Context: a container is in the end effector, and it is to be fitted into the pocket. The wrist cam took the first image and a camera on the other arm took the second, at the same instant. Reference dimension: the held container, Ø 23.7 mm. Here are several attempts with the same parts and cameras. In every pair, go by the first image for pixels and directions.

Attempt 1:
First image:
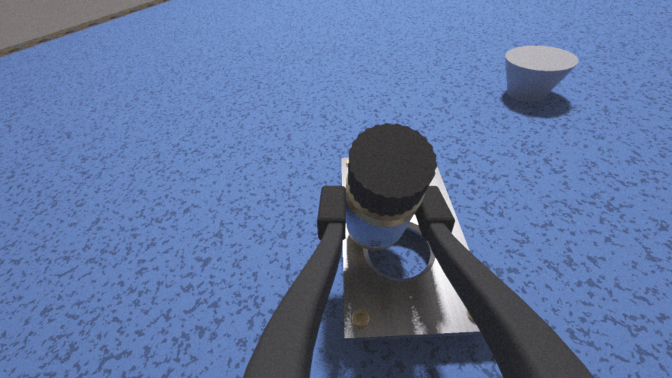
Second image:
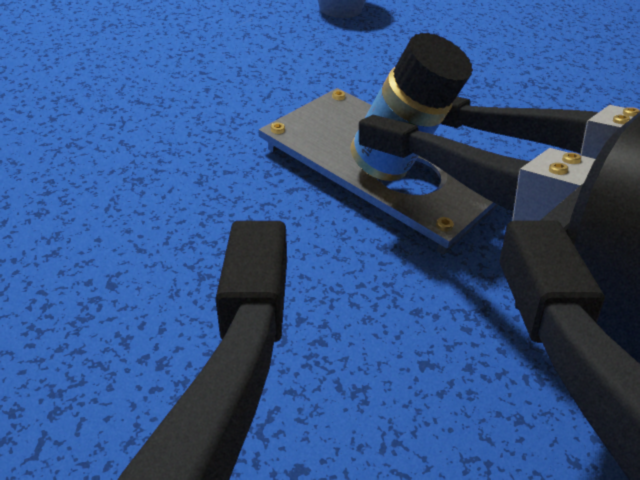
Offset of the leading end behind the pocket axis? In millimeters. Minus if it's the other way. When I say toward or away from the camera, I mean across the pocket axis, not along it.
8.0

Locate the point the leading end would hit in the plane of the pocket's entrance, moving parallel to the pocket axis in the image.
(374, 230)

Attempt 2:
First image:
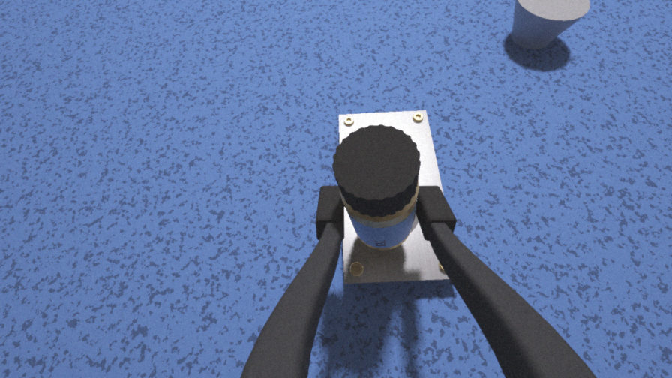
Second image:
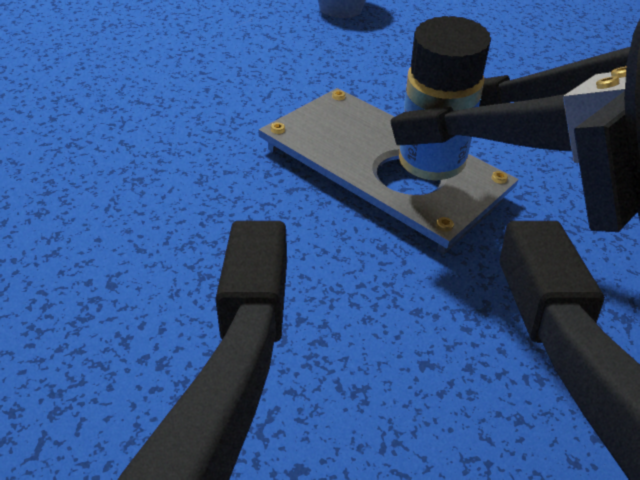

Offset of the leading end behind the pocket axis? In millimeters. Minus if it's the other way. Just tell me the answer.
-12.1

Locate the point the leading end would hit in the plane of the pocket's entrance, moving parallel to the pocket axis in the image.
(380, 232)

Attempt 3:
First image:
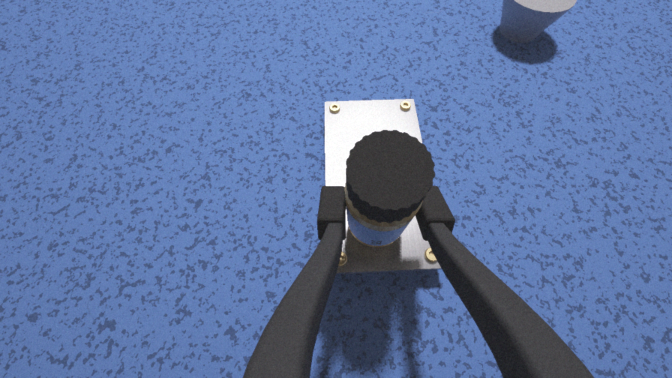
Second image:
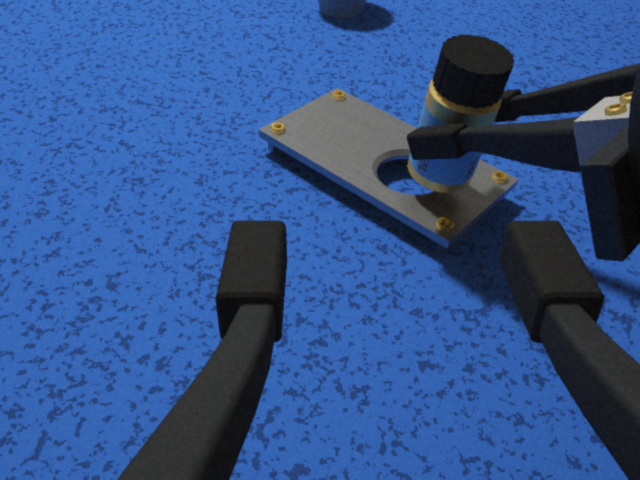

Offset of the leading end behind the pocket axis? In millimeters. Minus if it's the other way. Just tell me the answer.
-12.5

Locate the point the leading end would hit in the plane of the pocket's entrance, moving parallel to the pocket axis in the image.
(374, 224)

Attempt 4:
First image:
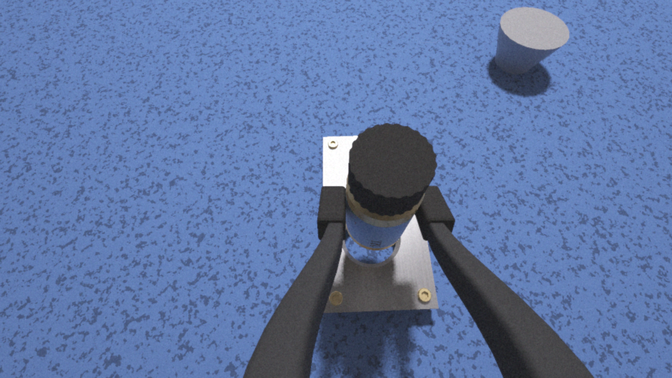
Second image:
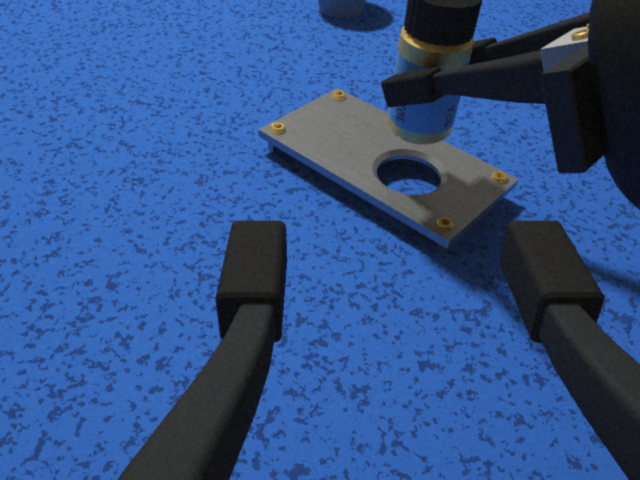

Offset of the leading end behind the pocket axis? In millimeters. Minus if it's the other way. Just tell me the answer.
0.0

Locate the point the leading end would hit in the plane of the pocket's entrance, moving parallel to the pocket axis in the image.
(370, 236)

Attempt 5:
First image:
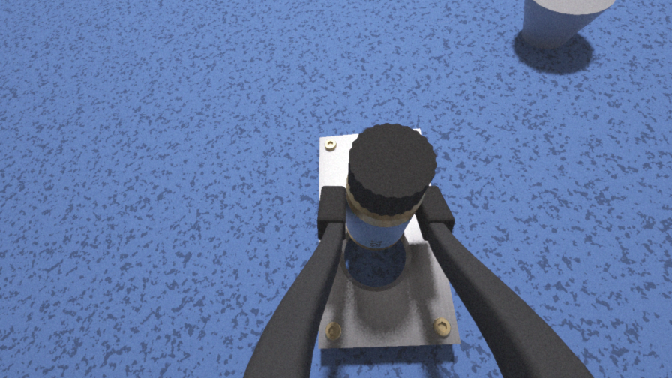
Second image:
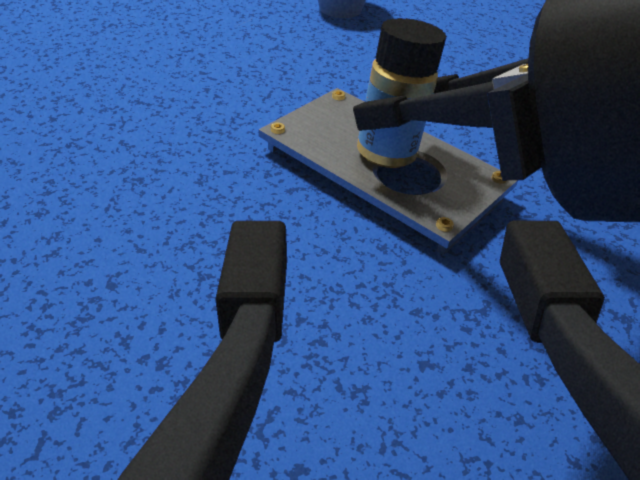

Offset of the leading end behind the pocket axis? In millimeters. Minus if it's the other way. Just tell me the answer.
12.3

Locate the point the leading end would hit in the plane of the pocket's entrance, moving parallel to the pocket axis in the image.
(374, 224)
